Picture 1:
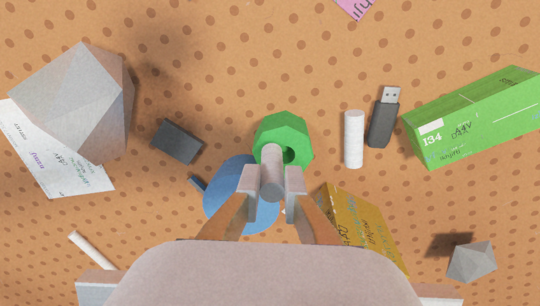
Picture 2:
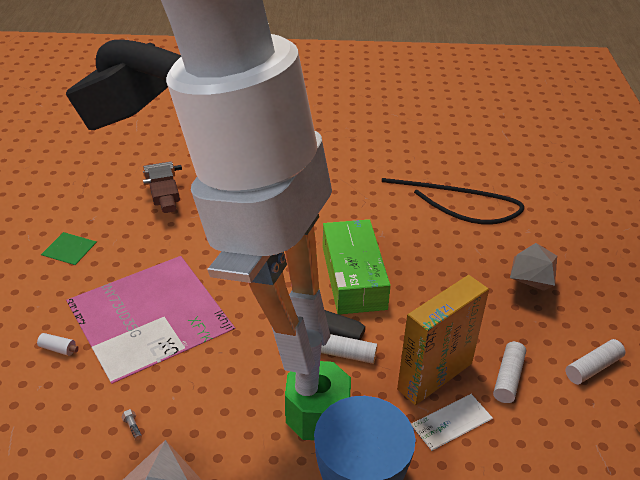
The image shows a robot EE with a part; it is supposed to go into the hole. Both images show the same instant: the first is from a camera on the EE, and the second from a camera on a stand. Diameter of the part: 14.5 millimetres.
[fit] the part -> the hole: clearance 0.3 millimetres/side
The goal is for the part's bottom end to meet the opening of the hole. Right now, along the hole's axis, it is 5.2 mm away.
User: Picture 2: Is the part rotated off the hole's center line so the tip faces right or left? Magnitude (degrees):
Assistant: 2° left
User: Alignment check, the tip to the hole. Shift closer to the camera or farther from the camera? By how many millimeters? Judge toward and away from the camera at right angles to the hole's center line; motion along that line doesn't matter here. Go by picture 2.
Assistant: 6.8 mm farther
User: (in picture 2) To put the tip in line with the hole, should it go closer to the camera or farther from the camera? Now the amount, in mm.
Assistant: 6.8 mm farther
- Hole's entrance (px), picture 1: [284, 155]
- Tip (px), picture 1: [271, 152]
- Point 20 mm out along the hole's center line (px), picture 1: [285, 170]
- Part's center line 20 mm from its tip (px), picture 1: [272, 168]
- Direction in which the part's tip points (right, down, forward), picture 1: [0.00, -0.52, 0.86]
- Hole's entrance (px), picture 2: [319, 383]
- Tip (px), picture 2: [306, 386]
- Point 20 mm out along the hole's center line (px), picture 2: [320, 363]
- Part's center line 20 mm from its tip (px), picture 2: [307, 366]
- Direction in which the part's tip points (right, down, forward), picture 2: [-0.06, 0.77, 0.64]
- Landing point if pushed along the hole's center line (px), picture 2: [306, 392]
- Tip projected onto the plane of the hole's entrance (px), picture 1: [272, 148]
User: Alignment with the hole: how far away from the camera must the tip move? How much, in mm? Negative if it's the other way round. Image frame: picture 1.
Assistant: 5.4
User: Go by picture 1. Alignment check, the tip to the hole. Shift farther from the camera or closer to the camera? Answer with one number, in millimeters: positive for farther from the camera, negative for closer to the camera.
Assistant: 5.4
